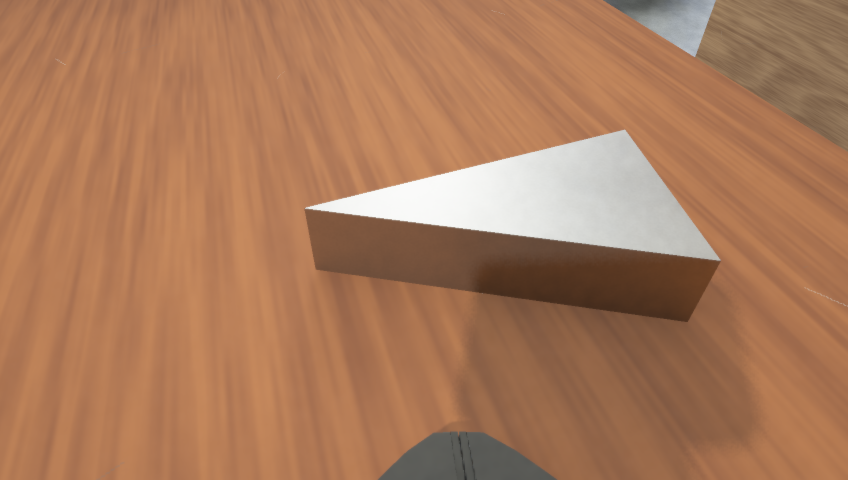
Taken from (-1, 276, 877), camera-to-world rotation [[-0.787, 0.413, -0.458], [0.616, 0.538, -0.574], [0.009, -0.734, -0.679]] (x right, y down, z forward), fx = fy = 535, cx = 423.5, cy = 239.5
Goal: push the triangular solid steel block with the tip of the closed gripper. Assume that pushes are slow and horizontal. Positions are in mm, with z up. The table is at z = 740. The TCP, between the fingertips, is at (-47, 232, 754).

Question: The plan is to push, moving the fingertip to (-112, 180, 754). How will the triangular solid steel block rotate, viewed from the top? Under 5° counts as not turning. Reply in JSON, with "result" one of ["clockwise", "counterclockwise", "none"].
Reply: {"result": "clockwise"}

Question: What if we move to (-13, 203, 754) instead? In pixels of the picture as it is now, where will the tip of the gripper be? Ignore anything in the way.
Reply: (277, 428)
